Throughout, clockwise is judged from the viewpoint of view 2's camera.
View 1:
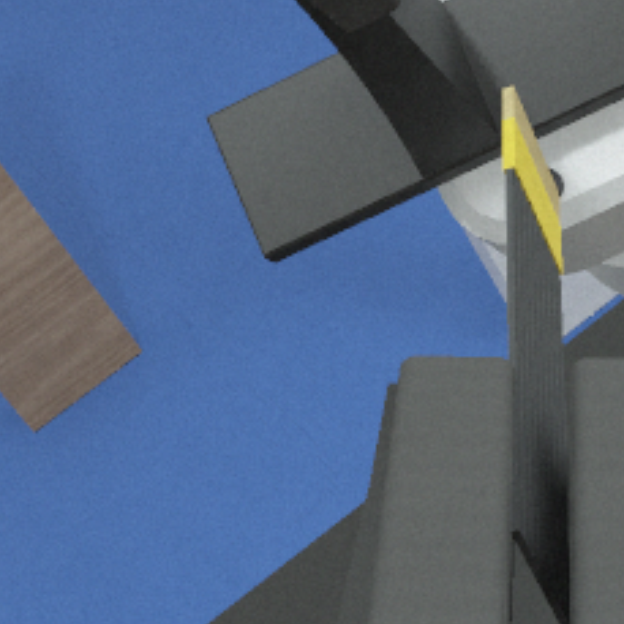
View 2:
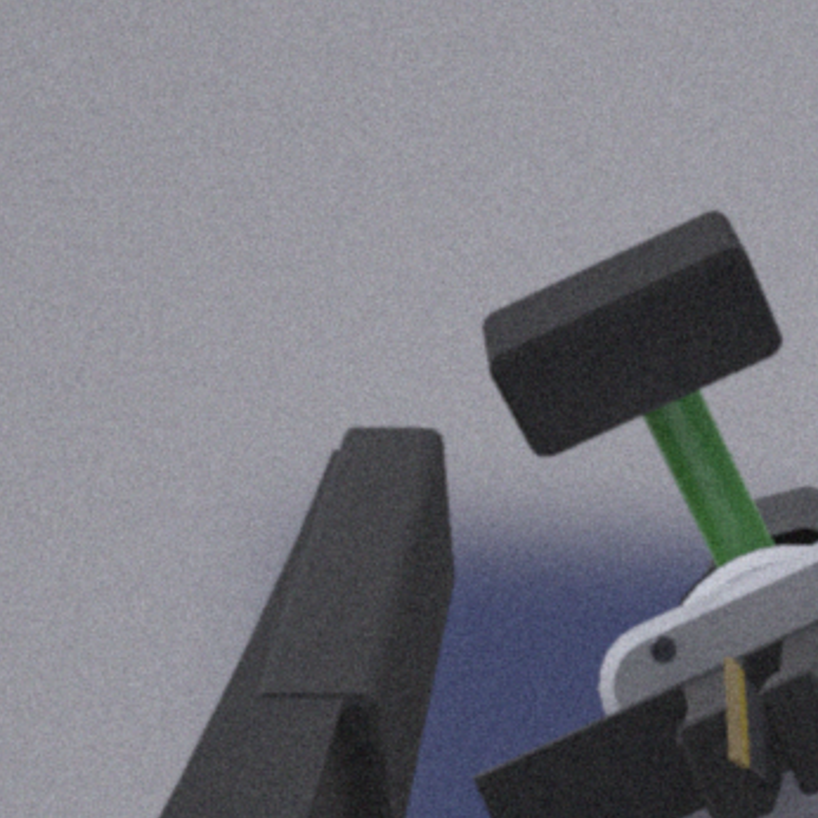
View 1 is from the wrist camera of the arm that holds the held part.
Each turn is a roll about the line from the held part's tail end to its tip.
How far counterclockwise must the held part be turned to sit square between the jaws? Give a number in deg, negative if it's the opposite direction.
20
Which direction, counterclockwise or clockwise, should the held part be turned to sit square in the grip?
Counterclockwise
